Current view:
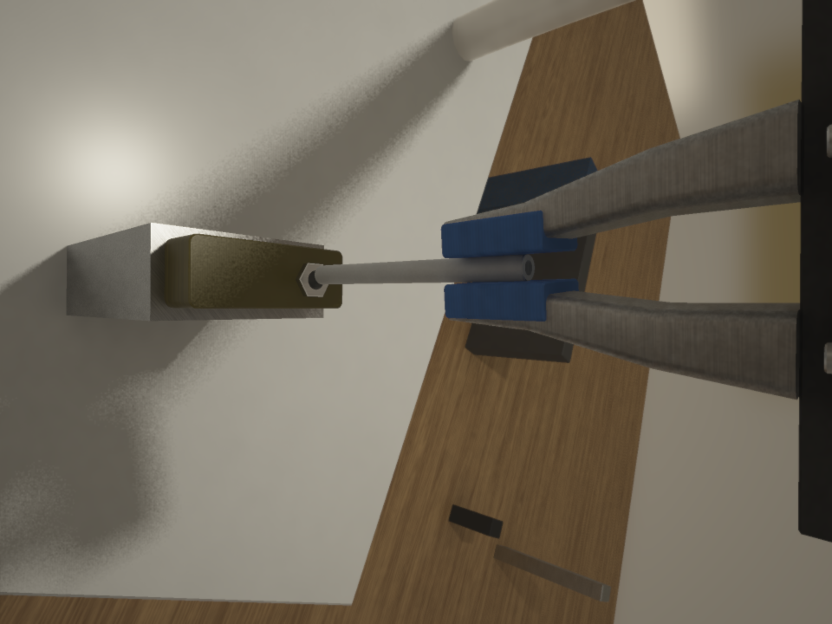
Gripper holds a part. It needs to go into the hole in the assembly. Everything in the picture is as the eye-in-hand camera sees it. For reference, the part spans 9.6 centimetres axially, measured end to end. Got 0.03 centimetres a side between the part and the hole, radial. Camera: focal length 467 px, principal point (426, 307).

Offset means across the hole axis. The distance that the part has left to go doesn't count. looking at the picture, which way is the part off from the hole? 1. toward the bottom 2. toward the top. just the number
2

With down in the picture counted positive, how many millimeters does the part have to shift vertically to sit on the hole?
2 mm

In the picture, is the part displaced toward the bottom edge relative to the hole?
No

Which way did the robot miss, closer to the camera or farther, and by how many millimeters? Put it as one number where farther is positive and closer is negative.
-4 mm

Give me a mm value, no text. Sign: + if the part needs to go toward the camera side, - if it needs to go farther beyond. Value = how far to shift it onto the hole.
-4

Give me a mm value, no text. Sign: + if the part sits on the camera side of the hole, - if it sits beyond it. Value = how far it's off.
4
